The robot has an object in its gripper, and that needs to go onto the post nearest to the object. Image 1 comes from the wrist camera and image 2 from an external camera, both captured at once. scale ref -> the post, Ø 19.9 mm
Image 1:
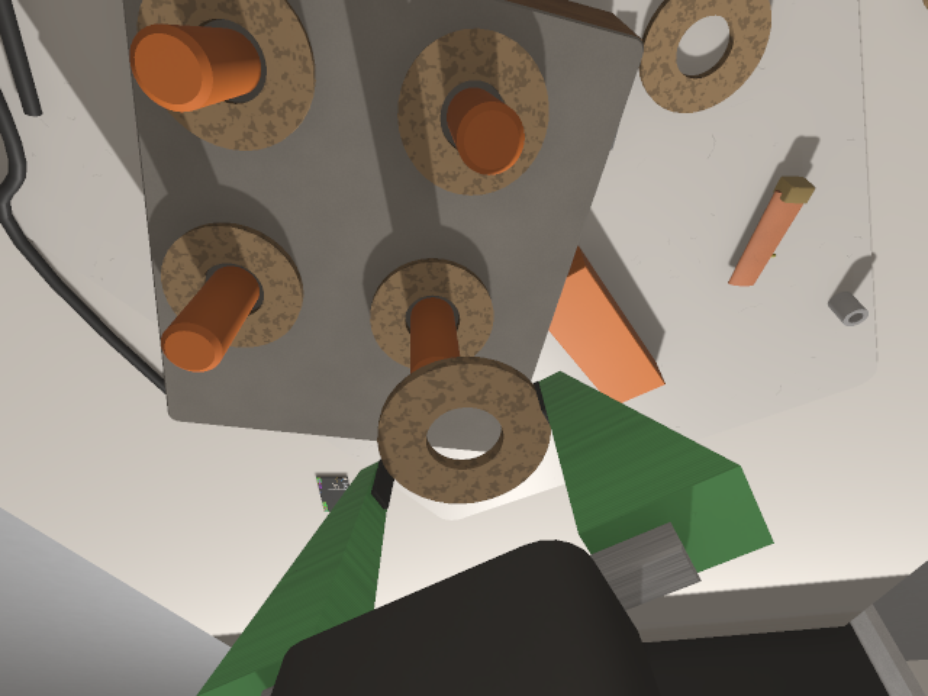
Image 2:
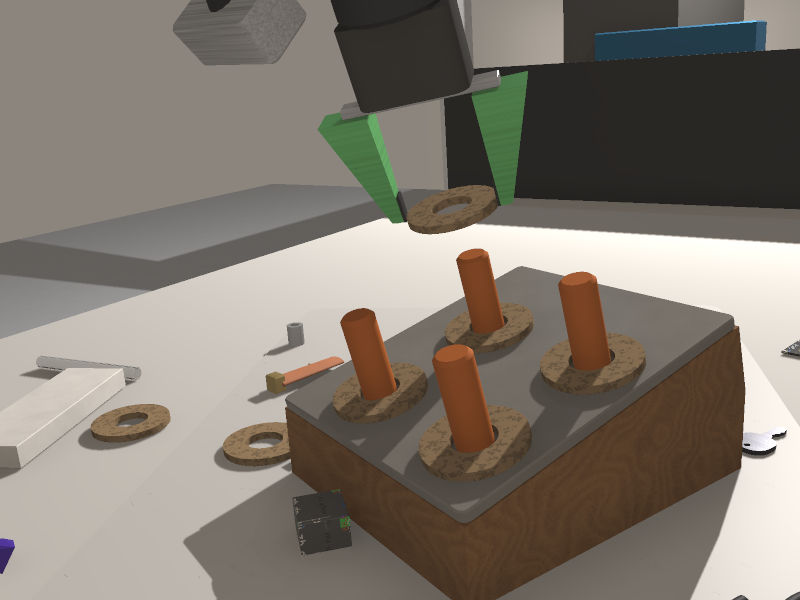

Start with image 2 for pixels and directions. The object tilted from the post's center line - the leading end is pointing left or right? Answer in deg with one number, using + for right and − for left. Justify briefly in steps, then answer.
Leading end at x=453, y=212
10 mm back along its center line: x=449, y=197
If it were straight, that would be at x=449, y=197
The difference has a component of 0.6 px left
At about 1.7 px/mm, that's 0.6 / 1.7 = 0.4 mm
Its back end leans asin(0.4 / 10) = 2° that way, so its leading end points right
Final answer: 2
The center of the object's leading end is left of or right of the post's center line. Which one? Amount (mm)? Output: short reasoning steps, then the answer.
Leading end at x=453, y=212, post at x=471, y=253
Gap along the axis ≈ 25.7 mm
Pushed straight on, it lands at x=463, y=252
Its miss has a component of 7.7 px left
Scale that way ≈ 1.66 px/mm
Offset = 7.7 / 1.66 = 4.6 mm
Final answer: Left, 4.6 mm
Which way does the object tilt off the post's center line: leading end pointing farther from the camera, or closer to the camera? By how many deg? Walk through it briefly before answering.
If it were straight, the object would be seen about 72° from end-on
It's seen about 69° from end-on
Its back end leans 72 - 69 = 3° closer to the camera, so its leading end points farther from the camera
Final answer: Farther, 3°
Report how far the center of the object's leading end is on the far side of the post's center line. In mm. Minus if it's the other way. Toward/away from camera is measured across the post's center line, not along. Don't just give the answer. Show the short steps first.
Image 2: leading end at x=453, y=212, post at x=471, y=253
Image 1: leading end at x=463, y=429, post at x=437, y=381
Let g be the gap along the axis, d the offset away from image 2's camera, and s the offset to the right in image 2
s ≈ -4.6 mm
In image 2 it looks 26.3 mm out along the axis: 0.93 g + 0.36 d = 26.3
In image 1 it looks 7.7 mm across the axis (right is positive): 0.65 d - 0.76 s = 7.7
Solving: g = 25.8 mm, d = 6.5 mm
Final answer: 6.5
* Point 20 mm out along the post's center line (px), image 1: x=439, y=416
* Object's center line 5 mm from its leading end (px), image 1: x=465, y=439
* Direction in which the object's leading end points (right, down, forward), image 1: [-0.08, -0.47, 0.88]
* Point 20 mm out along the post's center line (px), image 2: x=464, y=223
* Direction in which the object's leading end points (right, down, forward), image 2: [0.28, 0.86, 0.43]
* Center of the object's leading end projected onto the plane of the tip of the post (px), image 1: x=457, y=384
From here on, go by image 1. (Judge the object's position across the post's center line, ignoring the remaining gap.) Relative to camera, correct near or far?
Near
